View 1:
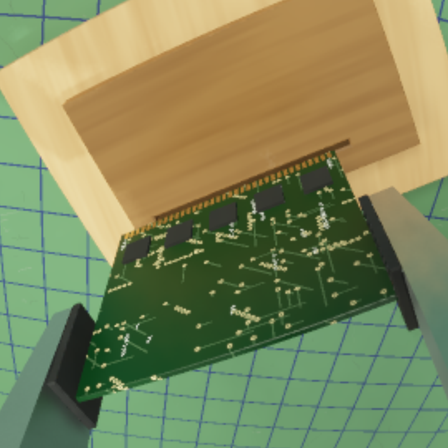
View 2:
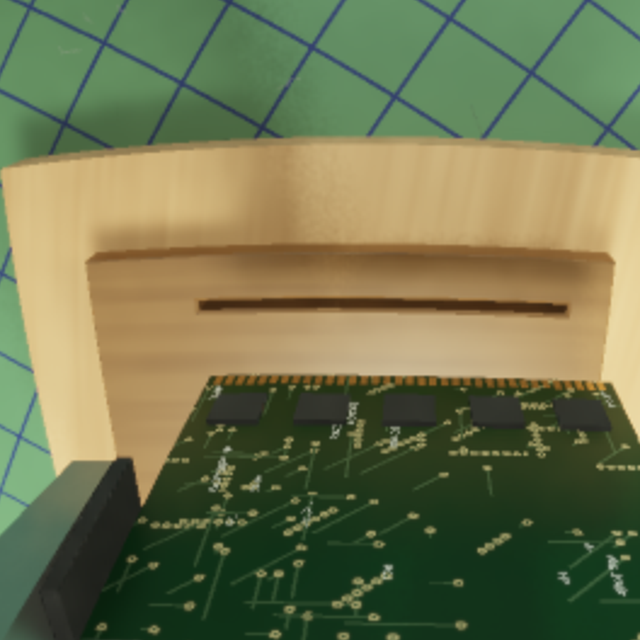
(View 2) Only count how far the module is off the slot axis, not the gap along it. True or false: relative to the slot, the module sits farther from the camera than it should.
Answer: True
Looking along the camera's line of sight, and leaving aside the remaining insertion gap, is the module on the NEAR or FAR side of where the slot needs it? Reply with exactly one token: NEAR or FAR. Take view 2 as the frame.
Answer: FAR
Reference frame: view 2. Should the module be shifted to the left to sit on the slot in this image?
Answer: Yes
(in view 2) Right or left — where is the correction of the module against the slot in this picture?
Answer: Left
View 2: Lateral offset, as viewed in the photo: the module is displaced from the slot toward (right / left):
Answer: Right
